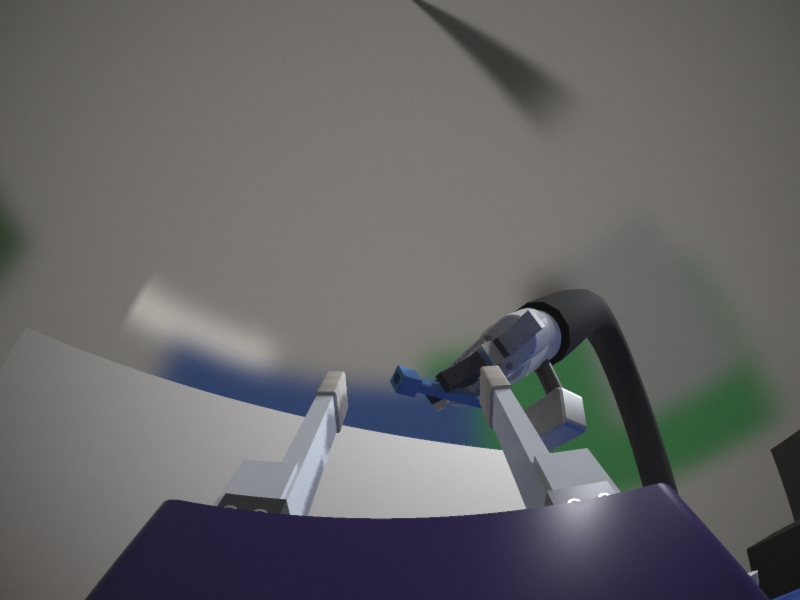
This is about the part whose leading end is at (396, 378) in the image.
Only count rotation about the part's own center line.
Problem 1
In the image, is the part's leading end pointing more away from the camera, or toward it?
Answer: Toward
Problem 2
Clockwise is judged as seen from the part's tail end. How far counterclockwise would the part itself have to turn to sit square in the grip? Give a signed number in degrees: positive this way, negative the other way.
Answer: 31
